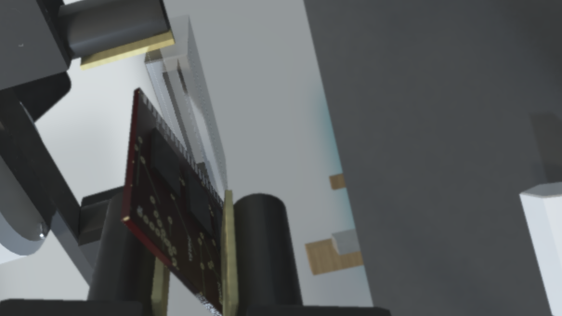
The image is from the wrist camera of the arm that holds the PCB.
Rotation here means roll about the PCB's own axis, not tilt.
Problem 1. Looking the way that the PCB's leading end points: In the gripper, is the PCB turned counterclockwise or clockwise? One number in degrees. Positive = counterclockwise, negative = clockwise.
30
